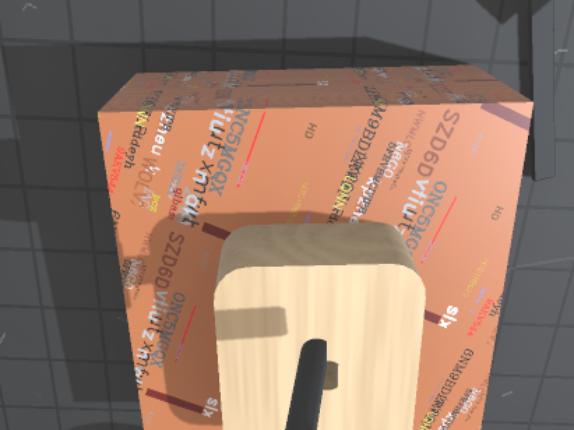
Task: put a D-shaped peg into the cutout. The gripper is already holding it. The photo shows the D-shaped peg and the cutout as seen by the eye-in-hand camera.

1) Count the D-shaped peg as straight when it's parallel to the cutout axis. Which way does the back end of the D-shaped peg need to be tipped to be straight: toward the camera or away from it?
The back end needs to be tipped toward the camera.

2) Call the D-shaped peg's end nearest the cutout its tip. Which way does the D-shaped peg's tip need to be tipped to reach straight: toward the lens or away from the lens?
Away from the lens, by 6.2°.

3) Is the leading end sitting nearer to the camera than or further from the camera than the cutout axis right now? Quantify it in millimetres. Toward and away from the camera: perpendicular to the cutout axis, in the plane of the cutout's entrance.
Nearer, 15.4 mm

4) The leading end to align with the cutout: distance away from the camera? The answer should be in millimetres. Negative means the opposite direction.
15.4

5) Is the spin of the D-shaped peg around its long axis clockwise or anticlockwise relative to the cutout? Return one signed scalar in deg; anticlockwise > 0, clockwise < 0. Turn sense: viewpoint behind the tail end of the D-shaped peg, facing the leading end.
0.4

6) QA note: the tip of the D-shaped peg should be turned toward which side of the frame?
Left

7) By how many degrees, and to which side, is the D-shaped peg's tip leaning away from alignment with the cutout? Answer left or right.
8.8 degrees, right
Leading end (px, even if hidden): (317, 351)
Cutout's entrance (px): (328, 375)
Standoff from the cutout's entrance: 15.6 mm
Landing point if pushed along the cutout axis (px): (314, 325)
